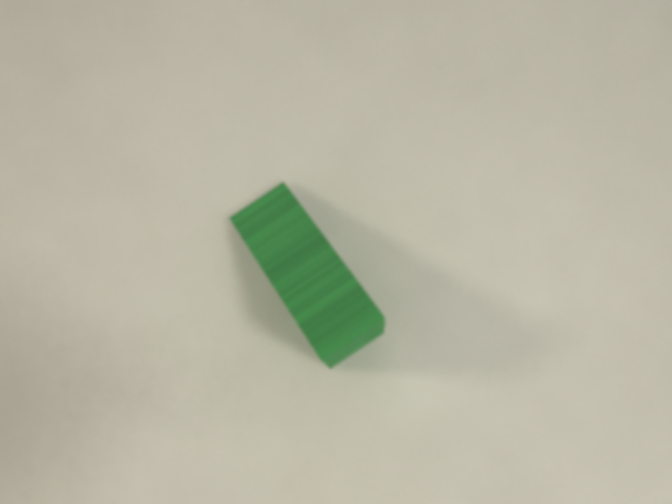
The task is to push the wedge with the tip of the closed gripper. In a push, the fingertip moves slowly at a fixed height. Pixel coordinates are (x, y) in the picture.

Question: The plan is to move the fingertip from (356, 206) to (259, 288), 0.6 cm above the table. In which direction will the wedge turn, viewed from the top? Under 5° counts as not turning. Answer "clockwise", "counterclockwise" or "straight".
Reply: counterclockwise
